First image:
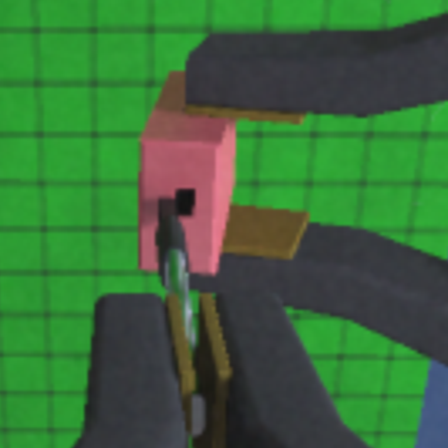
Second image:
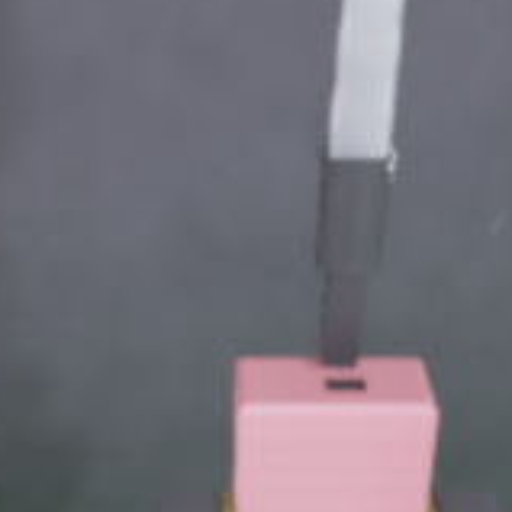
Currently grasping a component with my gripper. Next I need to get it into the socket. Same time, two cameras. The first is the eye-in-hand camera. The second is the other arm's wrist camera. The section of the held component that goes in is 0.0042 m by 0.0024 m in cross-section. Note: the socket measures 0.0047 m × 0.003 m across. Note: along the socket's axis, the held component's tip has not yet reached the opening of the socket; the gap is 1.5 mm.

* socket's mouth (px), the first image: [185, 202]
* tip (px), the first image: [165, 208]
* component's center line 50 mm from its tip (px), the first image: [185, 346]
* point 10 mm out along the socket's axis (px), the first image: [178, 224]
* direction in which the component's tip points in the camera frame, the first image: [0.01, -0.44, 0.90]
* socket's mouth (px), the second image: [345, 385]
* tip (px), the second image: [338, 362]
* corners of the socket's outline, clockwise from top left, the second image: [323, 378], [364, 379], [367, 391], [325, 391]
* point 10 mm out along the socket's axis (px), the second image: [351, 302]
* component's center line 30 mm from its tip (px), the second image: [362, 107]
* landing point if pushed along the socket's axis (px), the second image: [337, 373]
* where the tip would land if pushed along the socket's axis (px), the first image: [166, 205]
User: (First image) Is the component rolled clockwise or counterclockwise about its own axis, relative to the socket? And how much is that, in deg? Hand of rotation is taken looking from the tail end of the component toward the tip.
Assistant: Hard to tell from this view: somewhere between 9.0° clockwise and 21.0° counterclockwise. A closer look or another angle would help.
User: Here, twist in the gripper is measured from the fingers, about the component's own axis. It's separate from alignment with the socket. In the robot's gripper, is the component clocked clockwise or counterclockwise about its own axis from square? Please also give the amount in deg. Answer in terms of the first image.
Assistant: Unclear from this view: somewhere between 21.0° clockwise and 10.0° counterclockwise. A closer look or another angle would help.
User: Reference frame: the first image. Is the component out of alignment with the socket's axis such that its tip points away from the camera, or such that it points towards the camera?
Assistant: away
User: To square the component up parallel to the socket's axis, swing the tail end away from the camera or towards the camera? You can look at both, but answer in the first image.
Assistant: away
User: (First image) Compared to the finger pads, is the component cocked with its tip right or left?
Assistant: right
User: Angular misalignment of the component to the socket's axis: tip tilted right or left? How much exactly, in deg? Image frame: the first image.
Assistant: left, 8.6°
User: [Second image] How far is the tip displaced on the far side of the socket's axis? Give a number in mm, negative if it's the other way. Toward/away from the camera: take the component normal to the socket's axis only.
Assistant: 2.7
